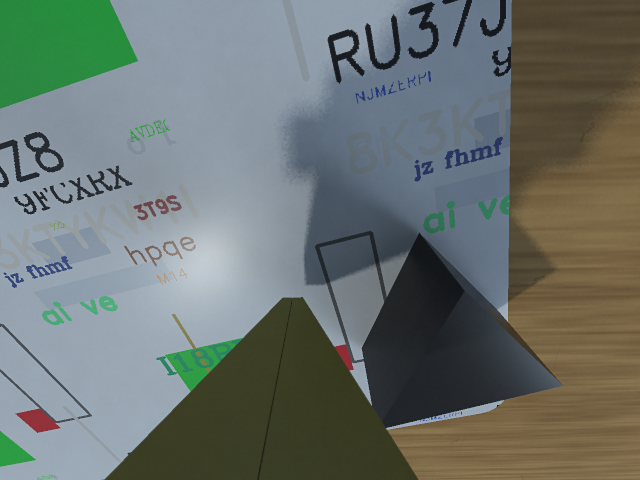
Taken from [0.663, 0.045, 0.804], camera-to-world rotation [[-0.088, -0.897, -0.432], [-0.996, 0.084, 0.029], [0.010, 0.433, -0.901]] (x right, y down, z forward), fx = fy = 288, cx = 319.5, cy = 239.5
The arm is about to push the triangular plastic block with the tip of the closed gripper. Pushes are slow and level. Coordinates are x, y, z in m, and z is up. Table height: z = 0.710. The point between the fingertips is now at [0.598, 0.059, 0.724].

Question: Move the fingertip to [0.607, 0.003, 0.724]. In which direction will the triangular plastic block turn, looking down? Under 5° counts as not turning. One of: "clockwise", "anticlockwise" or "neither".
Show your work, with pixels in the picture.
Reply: The push goes from [294, 310] to [457, 277].
In the picture, it goes mostly right.
The center of mass is at [441, 332]. Projected to the push's height, it's at [437, 324].
The push's line passes above the center of mass.
Pushing right, above the center of mass, turns it clockwise.
Answer: clockwise

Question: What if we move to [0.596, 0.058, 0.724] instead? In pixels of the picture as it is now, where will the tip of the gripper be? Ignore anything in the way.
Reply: [296, 315]
